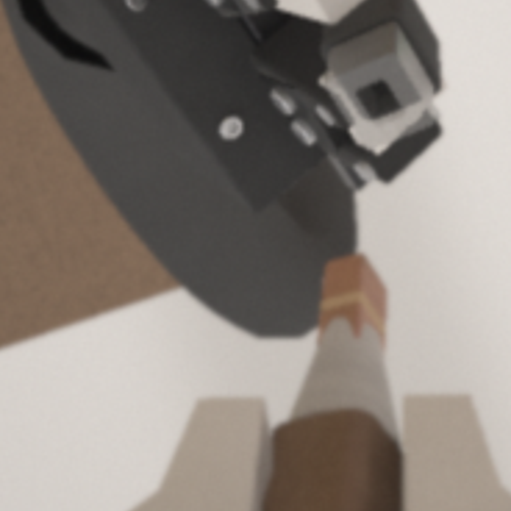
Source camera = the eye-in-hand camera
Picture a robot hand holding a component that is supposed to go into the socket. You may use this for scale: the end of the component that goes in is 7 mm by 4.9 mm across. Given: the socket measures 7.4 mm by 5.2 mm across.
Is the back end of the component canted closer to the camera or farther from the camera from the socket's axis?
farther

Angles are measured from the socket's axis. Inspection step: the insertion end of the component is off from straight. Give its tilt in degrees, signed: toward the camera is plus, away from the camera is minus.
6.0°

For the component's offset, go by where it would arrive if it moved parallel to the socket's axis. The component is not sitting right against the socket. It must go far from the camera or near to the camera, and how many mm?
Far from the camera, by 3.2 mm.

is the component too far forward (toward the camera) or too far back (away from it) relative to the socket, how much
too far forward, 3.2 mm

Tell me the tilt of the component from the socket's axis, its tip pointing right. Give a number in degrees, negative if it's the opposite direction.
0.9

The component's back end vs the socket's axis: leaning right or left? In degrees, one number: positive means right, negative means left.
-0.9

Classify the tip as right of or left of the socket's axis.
left

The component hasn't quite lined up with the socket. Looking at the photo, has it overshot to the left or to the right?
It has overshot to the left.
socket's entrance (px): (380, 103)
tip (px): (357, 276)
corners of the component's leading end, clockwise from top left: (324, 261), (364, 250), (389, 290), (350, 300)
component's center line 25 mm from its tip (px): (340, 485)
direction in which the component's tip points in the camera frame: [0.04, -0.59, 0.81]
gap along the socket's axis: 40.8 mm
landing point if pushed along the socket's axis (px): (369, 84)
